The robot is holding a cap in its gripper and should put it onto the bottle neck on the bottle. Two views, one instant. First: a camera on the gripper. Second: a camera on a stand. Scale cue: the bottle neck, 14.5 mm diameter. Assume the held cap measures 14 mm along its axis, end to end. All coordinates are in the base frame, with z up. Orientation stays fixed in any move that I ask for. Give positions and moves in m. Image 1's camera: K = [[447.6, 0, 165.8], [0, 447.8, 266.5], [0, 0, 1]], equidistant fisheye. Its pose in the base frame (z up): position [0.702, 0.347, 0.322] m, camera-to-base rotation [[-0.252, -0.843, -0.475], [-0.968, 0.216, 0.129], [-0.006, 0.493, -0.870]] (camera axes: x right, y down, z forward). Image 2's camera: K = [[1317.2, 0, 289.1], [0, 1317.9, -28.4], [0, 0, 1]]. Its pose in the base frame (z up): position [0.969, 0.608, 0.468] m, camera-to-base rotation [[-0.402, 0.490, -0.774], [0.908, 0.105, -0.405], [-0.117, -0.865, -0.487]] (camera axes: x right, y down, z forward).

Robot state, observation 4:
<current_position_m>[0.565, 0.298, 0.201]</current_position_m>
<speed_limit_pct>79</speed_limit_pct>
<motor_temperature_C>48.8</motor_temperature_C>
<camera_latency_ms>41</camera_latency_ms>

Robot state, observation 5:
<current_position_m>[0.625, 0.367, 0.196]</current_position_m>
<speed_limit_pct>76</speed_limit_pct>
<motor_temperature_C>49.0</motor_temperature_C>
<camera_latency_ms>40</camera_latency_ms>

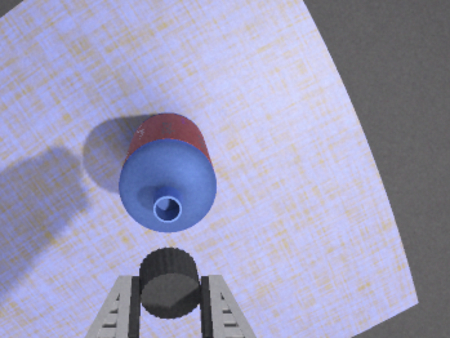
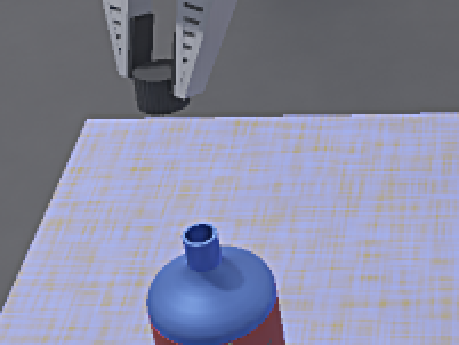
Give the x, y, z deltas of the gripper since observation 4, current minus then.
[0.060, 0.069, -0.005]

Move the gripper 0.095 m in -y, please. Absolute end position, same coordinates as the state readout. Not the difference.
[0.625, 0.272, 0.196]

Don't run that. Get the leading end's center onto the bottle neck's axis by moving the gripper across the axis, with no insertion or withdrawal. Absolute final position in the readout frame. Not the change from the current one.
[0.621, 0.368, 0.196]

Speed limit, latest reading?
76%
